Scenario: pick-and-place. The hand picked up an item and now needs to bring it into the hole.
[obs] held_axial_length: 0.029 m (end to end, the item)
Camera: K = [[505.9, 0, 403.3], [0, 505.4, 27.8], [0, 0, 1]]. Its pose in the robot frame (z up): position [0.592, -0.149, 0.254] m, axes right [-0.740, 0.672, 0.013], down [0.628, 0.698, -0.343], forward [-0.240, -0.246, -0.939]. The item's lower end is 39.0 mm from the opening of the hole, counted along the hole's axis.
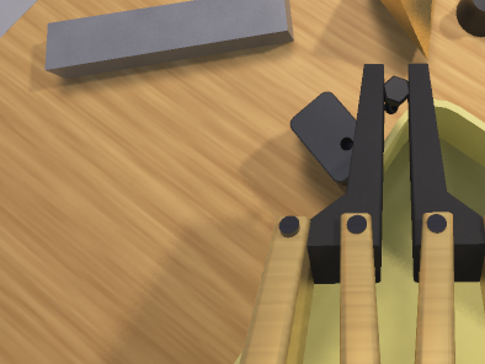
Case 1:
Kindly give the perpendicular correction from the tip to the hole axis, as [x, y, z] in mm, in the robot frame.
[19.4, -7.1, 0.0]
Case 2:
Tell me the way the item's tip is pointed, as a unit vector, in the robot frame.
[0.05, -0.05, -1.00]
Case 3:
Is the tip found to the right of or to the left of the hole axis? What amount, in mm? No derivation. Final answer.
19.2 mm right
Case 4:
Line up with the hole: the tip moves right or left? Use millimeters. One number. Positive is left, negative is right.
19.2
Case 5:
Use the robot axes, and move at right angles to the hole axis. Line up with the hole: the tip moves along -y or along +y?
-y
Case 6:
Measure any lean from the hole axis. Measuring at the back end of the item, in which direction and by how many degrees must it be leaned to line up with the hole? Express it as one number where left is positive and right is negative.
+4.0°
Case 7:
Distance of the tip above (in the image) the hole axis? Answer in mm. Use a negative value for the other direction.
7.8
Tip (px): (391, 107)
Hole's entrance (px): (346, 143)
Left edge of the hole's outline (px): (339, 143)
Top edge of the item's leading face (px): (391, 101)
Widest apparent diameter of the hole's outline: 14 px
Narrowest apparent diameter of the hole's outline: 13 px
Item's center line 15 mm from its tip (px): (393, 98)
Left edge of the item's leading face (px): (384, 107)
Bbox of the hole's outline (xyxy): [339, 137, 353, 150]
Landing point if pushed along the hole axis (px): (392, 125)
